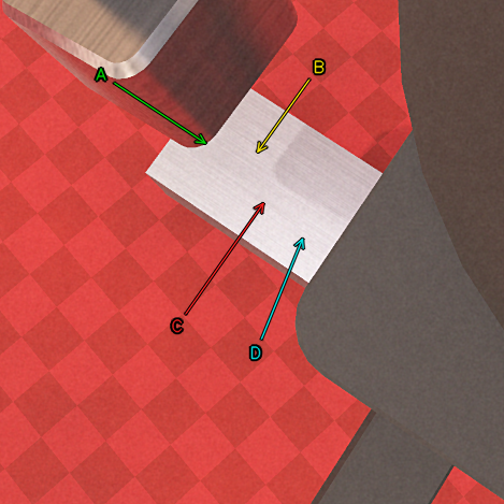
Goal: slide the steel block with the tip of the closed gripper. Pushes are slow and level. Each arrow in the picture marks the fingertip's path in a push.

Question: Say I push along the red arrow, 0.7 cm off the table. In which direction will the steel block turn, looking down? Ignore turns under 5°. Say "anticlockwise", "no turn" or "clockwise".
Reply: no turn

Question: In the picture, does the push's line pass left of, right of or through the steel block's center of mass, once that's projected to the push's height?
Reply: Through it

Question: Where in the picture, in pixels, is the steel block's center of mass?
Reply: (271, 187)

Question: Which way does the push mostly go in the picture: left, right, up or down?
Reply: up
